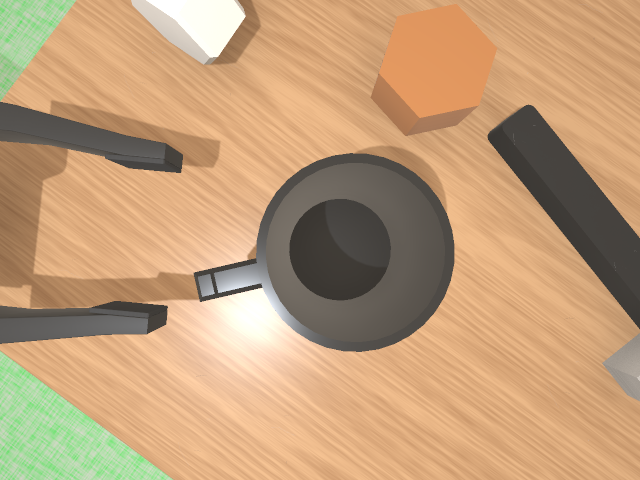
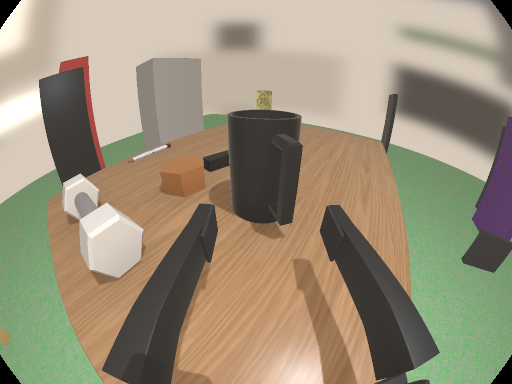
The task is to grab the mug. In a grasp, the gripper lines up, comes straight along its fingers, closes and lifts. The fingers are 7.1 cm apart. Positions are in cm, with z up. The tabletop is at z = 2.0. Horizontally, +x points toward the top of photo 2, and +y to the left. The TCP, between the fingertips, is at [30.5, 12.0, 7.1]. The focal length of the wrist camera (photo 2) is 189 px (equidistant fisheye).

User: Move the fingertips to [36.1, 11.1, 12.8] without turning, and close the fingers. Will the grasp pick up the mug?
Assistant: No.

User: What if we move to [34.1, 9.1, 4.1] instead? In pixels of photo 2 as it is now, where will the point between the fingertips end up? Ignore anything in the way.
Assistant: [297, 219]

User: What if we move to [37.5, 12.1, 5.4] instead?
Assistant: [264, 187]

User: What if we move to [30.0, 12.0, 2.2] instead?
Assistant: [267, 269]

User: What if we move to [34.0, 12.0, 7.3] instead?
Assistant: [267, 188]
